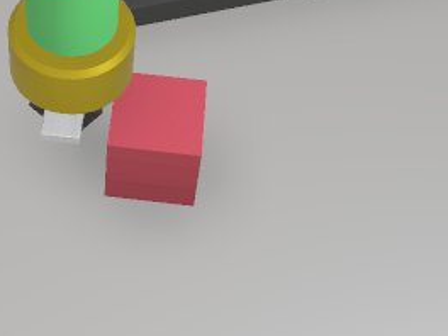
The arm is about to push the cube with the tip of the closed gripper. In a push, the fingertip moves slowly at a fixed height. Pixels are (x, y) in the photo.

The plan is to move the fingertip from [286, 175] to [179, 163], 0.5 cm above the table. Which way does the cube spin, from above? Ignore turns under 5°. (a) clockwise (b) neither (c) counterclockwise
b

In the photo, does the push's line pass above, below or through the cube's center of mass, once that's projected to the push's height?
Through it

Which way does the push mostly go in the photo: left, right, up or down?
left
